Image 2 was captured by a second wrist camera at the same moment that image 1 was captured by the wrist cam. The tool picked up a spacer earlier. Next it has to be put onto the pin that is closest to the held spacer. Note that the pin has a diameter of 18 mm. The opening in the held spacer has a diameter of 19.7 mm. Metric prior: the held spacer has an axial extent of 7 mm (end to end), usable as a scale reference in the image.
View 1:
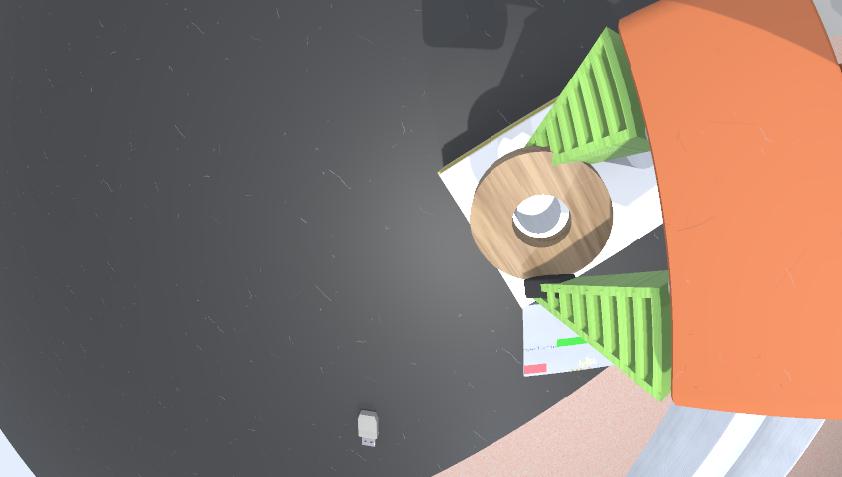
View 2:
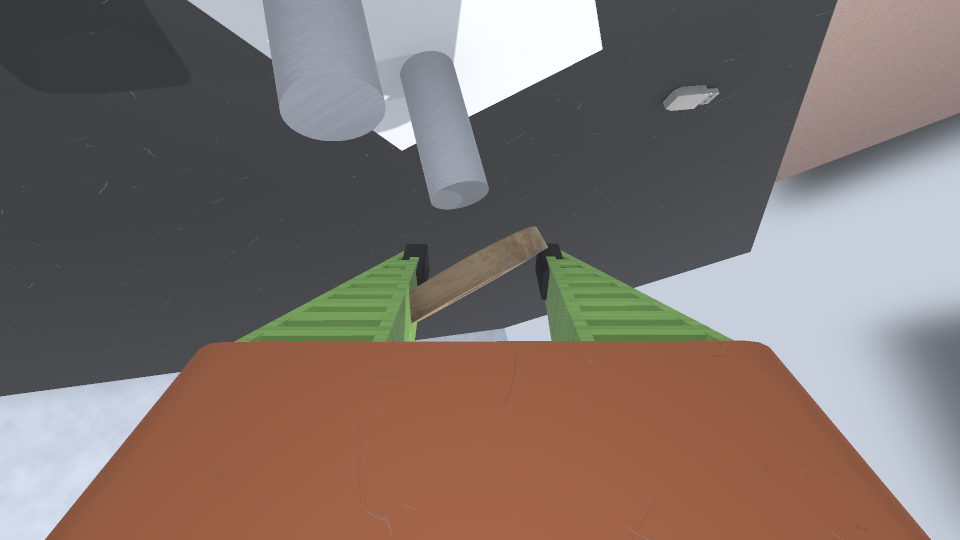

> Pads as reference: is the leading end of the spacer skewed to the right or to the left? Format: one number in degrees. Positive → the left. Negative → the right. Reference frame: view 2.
29
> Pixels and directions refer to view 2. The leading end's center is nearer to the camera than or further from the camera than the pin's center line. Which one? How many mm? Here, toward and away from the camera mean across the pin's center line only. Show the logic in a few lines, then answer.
View 2: leading end at (464, 267), pin at (460, 196)
View 1: leading end at (540, 212), pin at (539, 211)
Let g be the gap along the axis, d the offset away from view 2's camera, and s the offset to the right in view 2
s ≈ -4.0 mm
In view 2 it looks 20.4 mm out along the axis: 0.91 g + 0.41 d + 0.01 s = 20.4
In view 1 it looks -0.1 mm across the axis (down is positive): 0.82 d + 0.57 s = -0.1
Solving: g = 21.3 mm, d = 2.7 mm
Answer: 2.7 mm further
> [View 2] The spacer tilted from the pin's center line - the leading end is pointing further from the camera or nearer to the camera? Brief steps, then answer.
Leading end at (464, 267)
10 mm back along its center line: (481, 297)
If it were straight, that would be at (473, 300)
The difference has a component of 0.9 px further from the camera
At about 0.55 px/mm, that's 0.9 / 0.55 = 1.6 mm
Its back end leans asin(1.6 / 10) = 9° that way, so its leading end points nearer to the camera
Answer: Nearer
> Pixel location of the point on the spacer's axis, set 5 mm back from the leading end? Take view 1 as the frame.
(541, 219)
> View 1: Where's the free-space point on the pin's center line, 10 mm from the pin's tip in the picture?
(543, 216)
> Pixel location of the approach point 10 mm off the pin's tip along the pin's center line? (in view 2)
(468, 226)
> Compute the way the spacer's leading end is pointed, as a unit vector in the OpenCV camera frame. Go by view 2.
[-0.49, -0.87, 0.06]
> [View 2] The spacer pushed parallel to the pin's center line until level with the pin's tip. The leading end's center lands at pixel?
(448, 202)
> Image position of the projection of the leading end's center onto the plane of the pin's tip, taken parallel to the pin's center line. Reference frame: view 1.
(531, 202)
